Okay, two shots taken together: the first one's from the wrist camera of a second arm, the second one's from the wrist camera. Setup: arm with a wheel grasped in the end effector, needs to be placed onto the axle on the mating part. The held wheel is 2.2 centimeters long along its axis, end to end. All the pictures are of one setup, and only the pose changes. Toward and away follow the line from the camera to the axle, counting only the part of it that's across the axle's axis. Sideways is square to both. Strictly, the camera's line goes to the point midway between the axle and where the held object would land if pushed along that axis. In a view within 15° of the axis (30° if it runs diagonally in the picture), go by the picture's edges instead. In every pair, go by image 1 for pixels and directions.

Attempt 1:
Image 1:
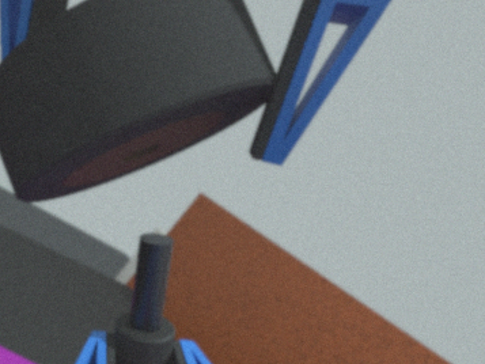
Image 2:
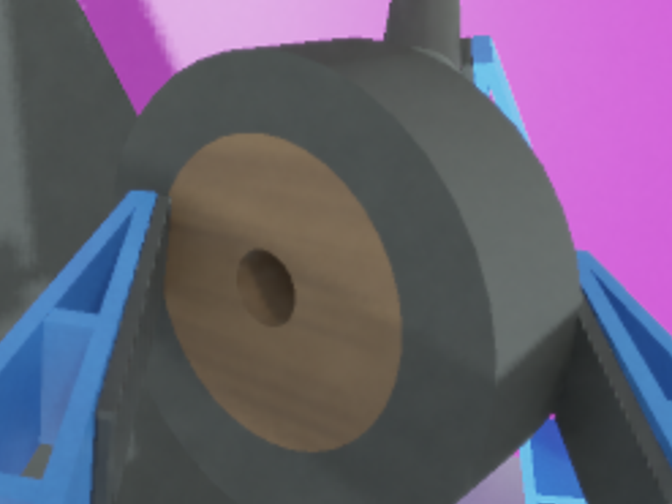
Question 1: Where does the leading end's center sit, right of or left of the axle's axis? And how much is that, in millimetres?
left, 6 mm
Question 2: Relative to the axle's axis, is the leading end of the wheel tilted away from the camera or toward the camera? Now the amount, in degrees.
toward, 17.9 degrees
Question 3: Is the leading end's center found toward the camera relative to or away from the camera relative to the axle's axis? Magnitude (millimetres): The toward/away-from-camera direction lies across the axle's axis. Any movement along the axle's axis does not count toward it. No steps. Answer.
toward, 3 mm

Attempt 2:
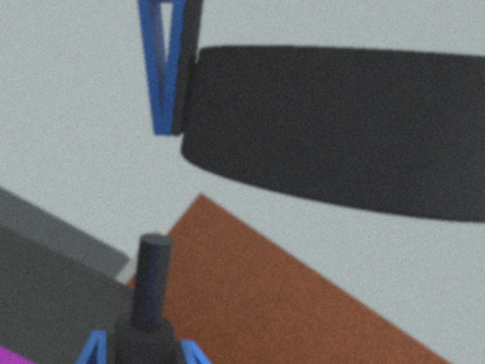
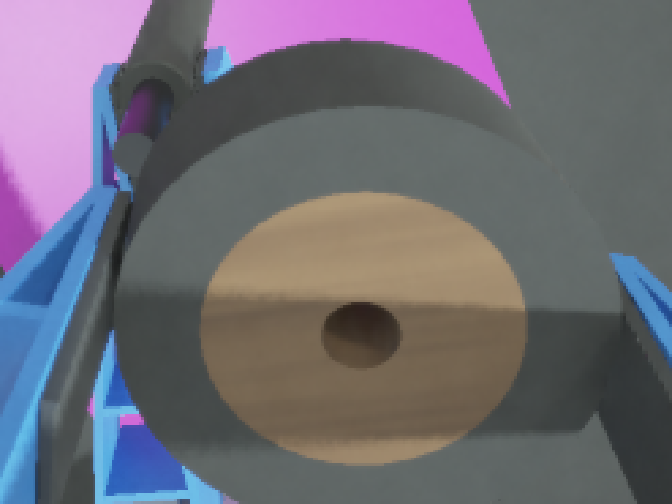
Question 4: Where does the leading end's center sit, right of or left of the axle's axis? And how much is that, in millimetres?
right, 32 mm

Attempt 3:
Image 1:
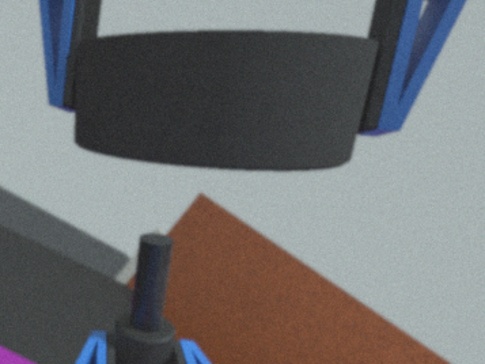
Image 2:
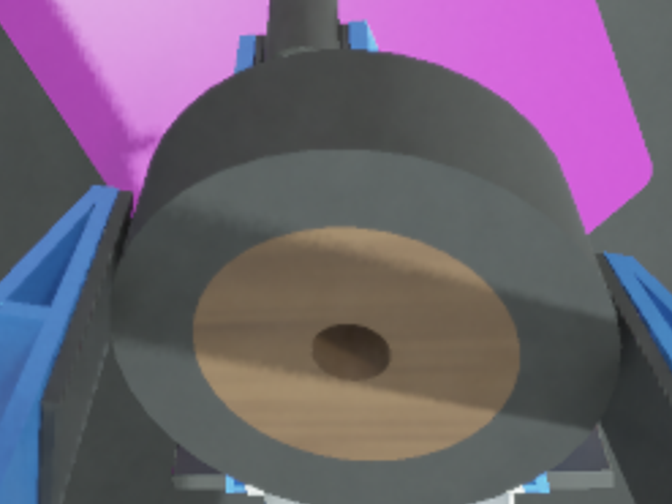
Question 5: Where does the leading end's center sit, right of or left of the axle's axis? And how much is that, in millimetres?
right, 7 mm
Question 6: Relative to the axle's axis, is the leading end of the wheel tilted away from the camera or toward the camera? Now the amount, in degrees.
toward, 1.1 degrees
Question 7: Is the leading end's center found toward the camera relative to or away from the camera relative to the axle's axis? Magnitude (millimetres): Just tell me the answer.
away, 6 mm

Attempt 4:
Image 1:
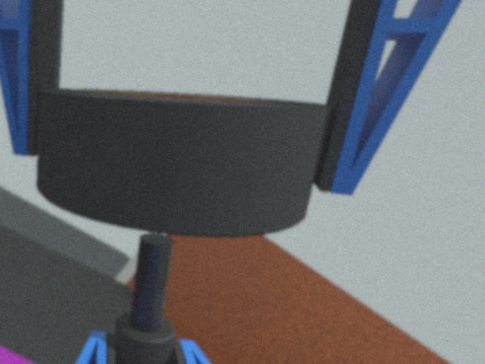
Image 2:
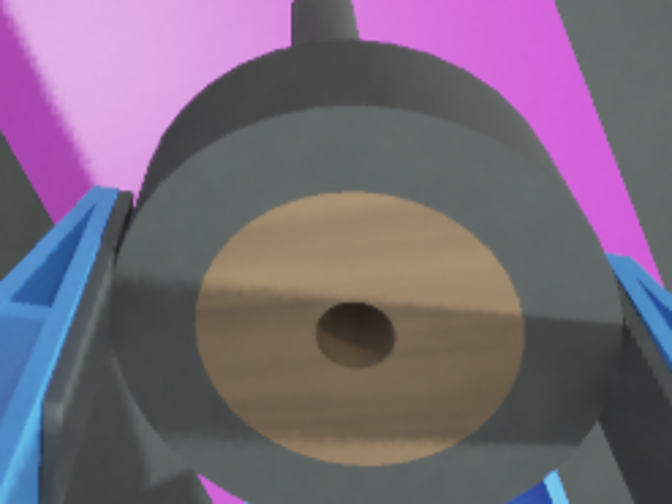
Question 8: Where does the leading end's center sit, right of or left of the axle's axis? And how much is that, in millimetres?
0 mm
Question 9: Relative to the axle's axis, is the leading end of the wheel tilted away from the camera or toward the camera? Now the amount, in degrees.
0.0 degrees
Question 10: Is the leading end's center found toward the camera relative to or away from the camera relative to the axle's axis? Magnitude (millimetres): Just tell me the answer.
0 mm

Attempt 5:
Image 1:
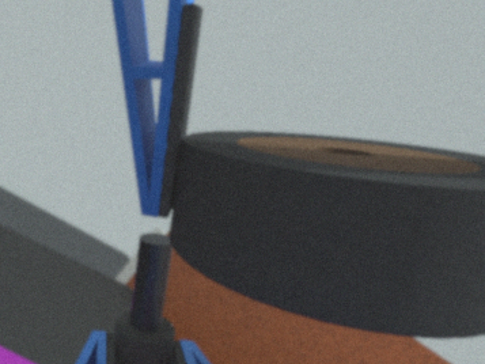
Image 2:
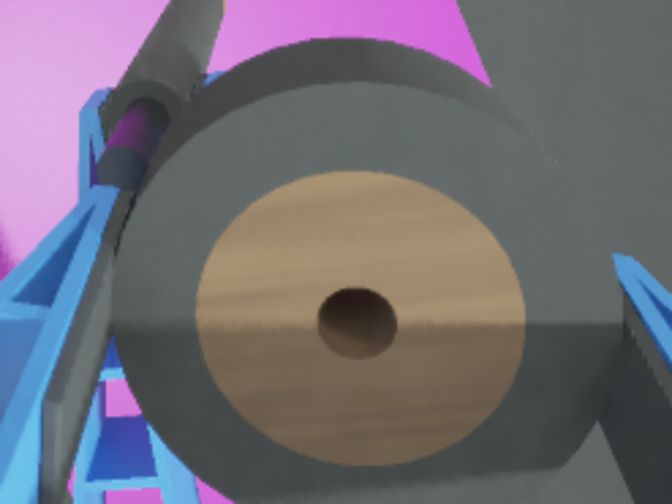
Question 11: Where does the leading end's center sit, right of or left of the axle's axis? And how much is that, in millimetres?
right, 33 mm
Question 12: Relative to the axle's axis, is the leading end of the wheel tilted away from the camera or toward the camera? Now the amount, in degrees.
0.0 degrees
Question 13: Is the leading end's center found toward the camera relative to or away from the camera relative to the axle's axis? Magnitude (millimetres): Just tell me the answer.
toward, 3 mm
